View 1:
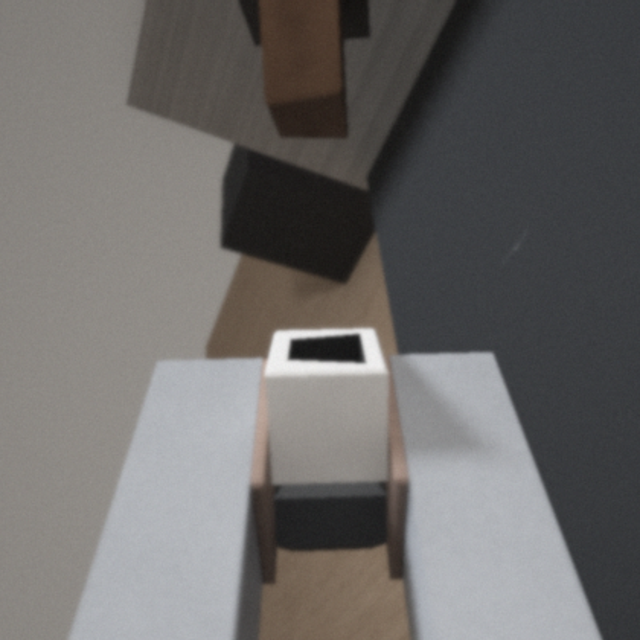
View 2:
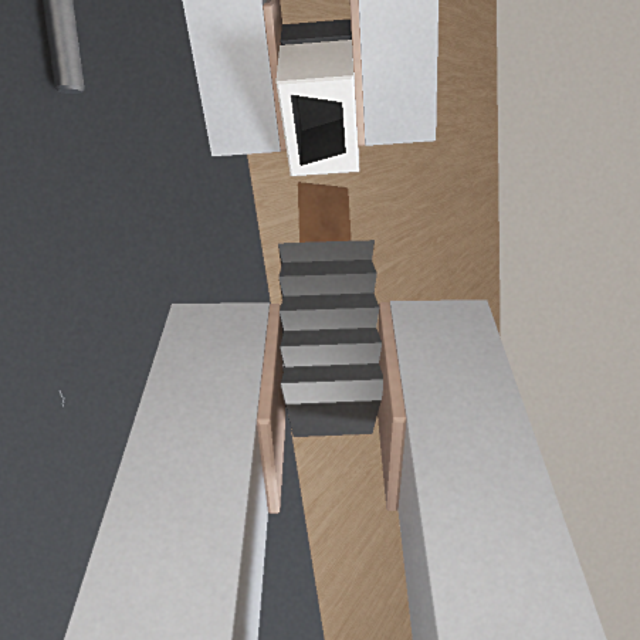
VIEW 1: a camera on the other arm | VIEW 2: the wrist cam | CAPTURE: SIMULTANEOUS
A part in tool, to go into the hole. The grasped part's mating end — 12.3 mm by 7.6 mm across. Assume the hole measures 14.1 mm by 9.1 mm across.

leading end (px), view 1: (308, 120)
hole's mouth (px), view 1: (326, 348)
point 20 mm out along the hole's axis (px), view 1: (320, 169)
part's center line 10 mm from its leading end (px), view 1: (303, 19)
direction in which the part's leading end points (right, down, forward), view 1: [0.05, 1.00, 0.07]
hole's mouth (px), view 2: (319, 130)
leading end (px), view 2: (323, 204)
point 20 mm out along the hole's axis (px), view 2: (318, 196)
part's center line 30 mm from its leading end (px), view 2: (331, 383)
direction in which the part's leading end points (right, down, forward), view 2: [-0.05, -0.96, 0.28]
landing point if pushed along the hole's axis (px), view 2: (324, 119)
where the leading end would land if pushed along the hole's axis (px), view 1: (316, 352)
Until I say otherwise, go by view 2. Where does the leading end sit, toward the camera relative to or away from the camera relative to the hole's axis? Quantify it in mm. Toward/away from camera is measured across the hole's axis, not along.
toward, 2 mm
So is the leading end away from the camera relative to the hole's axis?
no
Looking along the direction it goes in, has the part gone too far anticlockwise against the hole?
No
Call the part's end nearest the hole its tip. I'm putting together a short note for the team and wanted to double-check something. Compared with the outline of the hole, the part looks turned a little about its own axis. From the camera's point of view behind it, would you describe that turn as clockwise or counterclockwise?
Clockwise
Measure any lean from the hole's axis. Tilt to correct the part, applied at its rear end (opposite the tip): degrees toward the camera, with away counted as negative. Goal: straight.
20°
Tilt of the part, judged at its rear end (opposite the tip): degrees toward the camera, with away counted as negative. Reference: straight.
-20°
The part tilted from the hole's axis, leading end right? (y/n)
no
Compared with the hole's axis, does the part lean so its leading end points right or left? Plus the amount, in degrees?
left, 3 degrees
